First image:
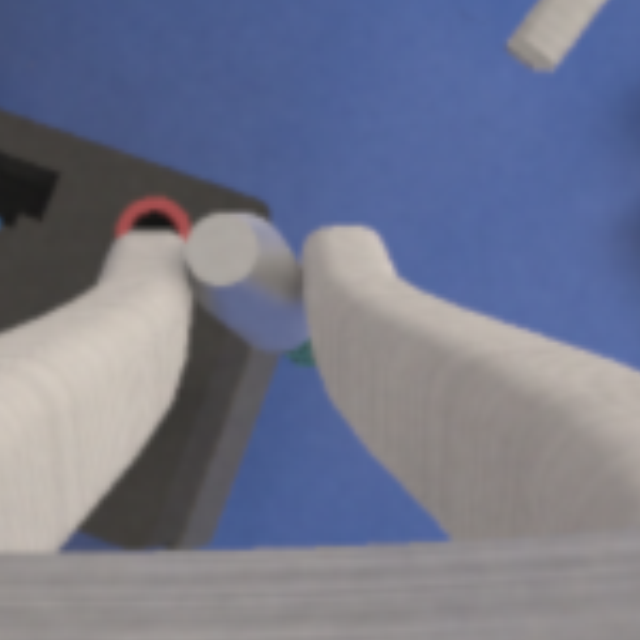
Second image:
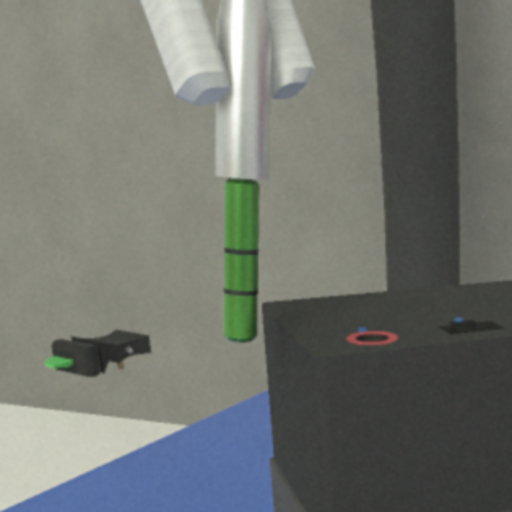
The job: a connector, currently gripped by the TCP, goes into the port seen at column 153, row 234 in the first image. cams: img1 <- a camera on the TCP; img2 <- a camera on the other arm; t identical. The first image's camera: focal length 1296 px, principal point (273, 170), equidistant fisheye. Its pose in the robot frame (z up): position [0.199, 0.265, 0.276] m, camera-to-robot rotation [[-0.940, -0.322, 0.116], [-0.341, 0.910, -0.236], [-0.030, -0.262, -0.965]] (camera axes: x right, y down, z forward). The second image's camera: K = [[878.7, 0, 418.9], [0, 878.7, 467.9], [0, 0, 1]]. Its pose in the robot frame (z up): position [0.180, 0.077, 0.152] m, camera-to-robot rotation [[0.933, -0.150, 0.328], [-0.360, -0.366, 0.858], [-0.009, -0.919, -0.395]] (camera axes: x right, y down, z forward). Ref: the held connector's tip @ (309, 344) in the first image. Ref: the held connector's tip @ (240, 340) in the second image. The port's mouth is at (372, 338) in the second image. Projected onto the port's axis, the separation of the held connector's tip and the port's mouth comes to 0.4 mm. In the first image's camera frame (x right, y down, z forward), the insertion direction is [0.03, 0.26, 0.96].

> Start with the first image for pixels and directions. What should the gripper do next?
Tilt the connector's top 6.6° right, pivoting on its lower end. Shift the connector 20.7 mm left and 14.9 mm up in the image. Then slide it straight in.
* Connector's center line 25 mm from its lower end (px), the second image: (242, 206)
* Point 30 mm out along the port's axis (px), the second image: (367, 177)
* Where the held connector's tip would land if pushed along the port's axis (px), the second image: (240, 342)
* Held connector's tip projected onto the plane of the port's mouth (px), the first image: (309, 344)

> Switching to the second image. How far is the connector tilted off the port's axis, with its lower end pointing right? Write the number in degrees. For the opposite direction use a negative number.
-5.5
